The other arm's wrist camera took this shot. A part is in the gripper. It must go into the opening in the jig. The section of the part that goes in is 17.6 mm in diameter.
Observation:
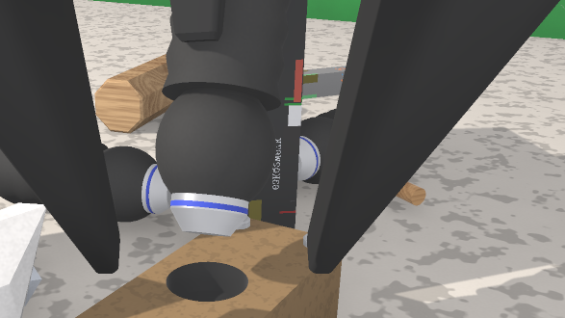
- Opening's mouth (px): (207, 280)
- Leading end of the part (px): (206, 233)
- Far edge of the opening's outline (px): (207, 261)
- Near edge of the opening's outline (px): (207, 301)
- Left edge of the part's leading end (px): (182, 231)
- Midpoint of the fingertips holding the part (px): (232, 48)
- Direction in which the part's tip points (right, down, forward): [-0.11, 0.99, -0.04]
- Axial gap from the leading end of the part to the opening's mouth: 12.0 mm
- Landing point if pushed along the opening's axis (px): (206, 280)
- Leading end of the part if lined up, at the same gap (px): (207, 234)
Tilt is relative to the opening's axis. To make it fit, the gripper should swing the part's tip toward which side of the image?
Right
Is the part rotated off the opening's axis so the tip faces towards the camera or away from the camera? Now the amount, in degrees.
Towards, 27°
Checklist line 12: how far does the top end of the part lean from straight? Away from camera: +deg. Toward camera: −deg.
27°
